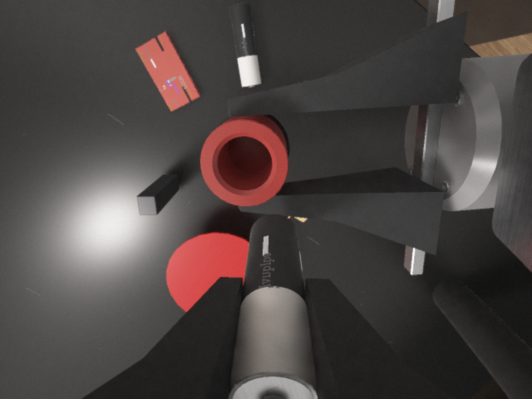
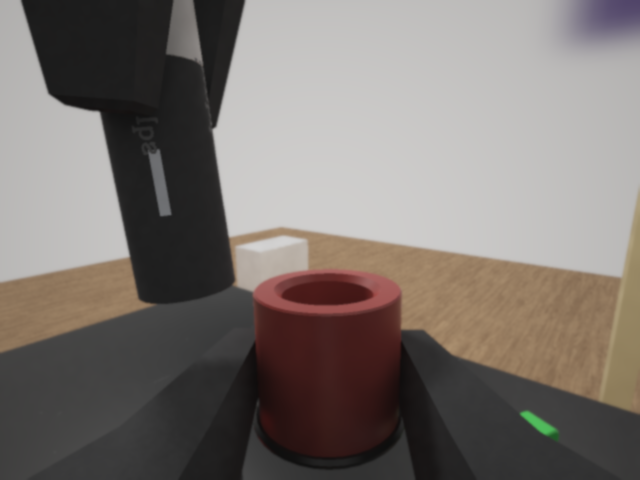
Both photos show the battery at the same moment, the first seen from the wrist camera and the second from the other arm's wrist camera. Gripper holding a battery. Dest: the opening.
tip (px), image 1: [274, 234]
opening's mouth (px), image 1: [244, 165]
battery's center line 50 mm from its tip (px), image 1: [273, 341]
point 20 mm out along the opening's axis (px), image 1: [238, 180]
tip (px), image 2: [189, 289]
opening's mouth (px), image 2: [327, 287]
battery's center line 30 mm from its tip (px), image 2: [161, 132]
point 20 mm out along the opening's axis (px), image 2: [326, 196]
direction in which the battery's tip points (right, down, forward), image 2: [0.10, 0.98, 0.20]
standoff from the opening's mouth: 2.7 mm
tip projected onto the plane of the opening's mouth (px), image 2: [190, 302]
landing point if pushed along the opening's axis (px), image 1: [274, 231]

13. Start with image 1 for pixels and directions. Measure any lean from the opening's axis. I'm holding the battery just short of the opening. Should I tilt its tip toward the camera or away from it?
Away from the camera.

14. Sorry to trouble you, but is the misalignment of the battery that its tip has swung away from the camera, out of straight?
No

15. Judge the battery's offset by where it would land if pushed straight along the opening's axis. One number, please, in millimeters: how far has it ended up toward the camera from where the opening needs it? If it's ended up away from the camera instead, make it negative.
-24.7 mm

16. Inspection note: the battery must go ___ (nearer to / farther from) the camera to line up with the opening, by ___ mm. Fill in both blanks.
Nearer to, 24.7 mm

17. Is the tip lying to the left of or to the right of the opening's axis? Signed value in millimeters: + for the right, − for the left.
+14.8

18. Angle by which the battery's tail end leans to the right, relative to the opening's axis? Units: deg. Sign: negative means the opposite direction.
+1

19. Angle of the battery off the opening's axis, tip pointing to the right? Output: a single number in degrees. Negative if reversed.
-1
